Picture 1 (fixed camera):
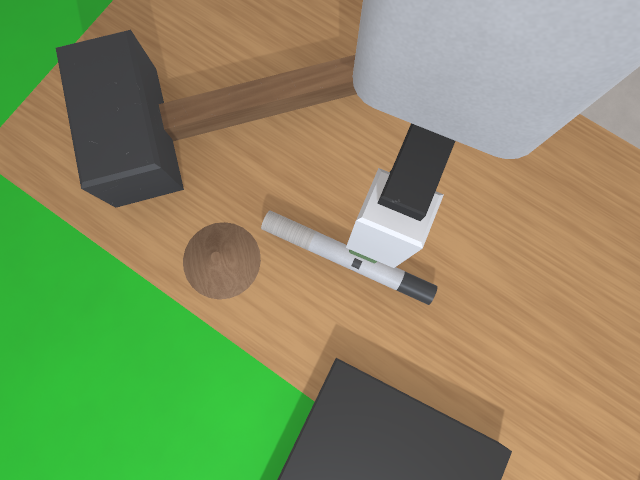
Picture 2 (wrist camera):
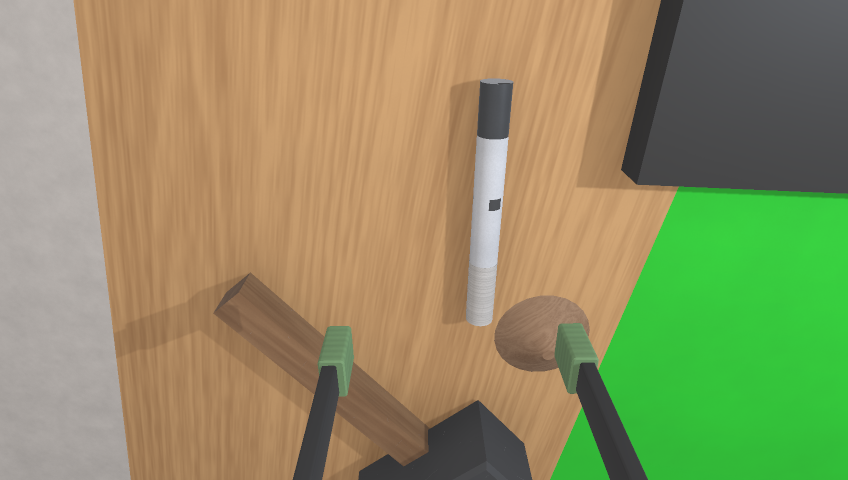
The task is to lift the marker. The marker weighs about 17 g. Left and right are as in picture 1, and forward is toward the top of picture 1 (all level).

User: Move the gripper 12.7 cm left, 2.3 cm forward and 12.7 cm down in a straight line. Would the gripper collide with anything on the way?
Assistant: Yes.
